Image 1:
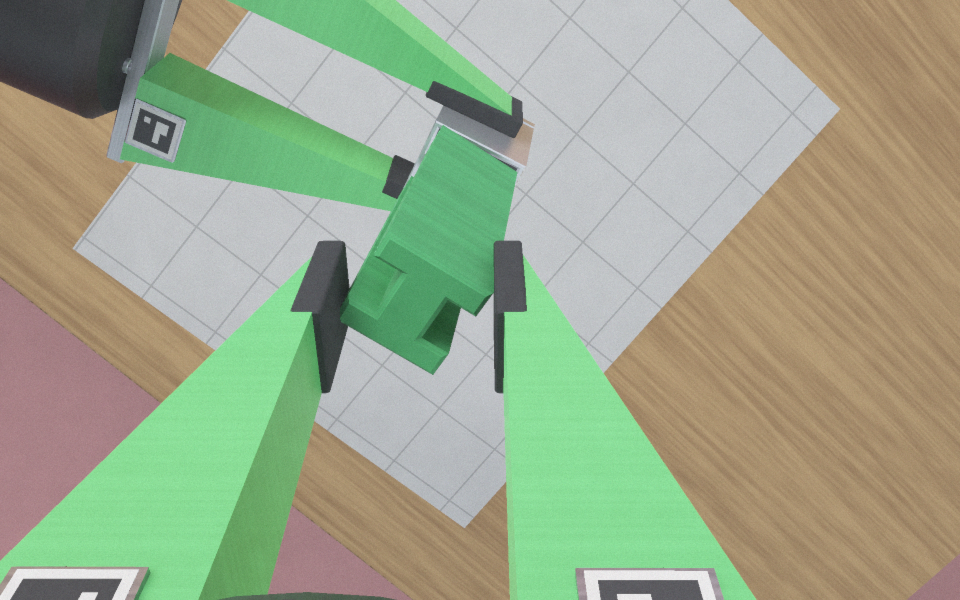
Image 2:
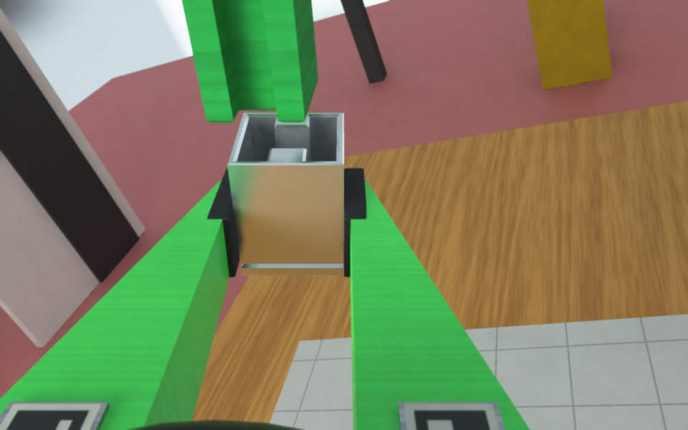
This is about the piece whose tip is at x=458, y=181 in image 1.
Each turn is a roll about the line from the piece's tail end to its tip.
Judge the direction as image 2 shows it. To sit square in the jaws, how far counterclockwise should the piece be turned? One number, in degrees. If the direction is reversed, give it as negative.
32
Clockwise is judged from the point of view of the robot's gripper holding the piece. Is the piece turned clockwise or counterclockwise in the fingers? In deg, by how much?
32° clockwise
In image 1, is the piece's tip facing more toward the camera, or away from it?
away
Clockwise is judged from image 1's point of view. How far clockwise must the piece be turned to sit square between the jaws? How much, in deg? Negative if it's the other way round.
-32
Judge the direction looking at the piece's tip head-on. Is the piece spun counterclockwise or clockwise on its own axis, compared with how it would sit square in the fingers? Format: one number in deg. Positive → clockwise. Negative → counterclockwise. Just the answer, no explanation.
-32
